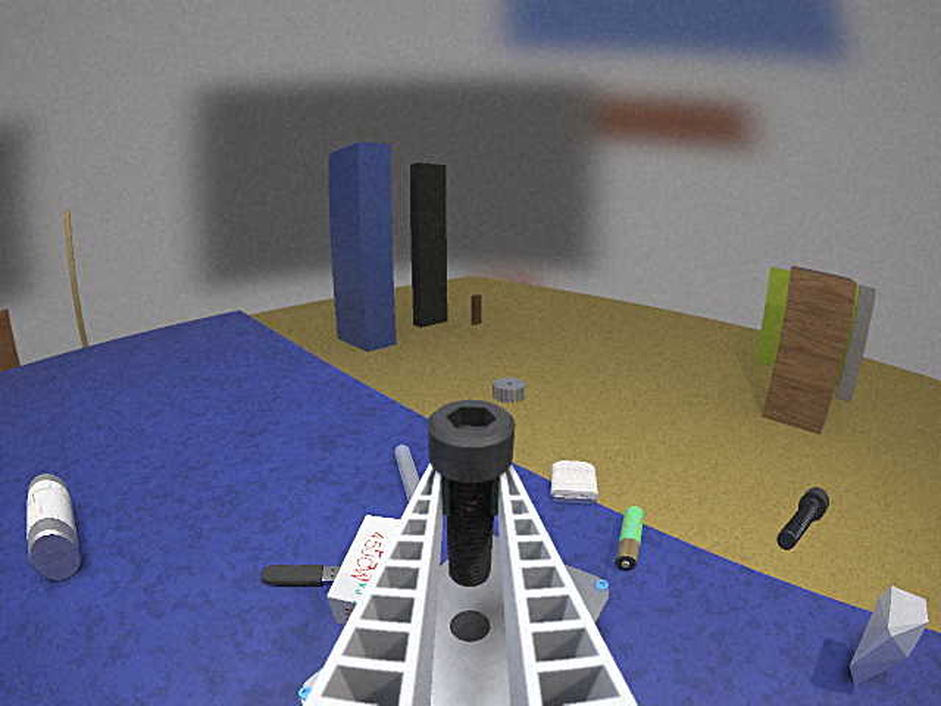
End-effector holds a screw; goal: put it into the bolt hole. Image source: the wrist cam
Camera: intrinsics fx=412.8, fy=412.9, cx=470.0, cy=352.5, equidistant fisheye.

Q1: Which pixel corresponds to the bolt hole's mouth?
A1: (470, 625)
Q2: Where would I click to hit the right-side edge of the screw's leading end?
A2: (488, 571)
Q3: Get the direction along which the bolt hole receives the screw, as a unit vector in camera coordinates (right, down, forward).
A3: [0.00, 0.95, 0.32]
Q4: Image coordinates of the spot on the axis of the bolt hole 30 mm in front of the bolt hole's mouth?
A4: (470, 583)
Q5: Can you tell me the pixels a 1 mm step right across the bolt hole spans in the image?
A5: 2.4
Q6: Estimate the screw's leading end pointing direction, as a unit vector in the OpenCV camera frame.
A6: [-0.01, 0.93, 0.37]
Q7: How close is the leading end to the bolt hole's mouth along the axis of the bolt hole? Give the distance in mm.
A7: 33.4 mm
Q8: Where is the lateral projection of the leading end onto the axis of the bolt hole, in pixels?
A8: (470, 578)
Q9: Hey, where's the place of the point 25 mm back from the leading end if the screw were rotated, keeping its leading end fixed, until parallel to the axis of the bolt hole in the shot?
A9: (469, 524)
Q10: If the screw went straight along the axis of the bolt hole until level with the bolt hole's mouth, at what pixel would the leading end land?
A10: (469, 619)
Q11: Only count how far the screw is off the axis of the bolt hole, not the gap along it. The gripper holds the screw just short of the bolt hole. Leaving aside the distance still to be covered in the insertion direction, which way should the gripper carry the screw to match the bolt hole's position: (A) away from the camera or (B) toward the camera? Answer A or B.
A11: B
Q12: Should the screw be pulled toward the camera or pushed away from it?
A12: pulled
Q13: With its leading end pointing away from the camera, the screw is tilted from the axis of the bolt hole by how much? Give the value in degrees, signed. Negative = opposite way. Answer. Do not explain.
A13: +3
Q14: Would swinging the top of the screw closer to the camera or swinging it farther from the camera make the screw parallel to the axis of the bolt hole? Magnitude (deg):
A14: 3° farther
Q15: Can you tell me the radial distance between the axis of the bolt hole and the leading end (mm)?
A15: 3.2
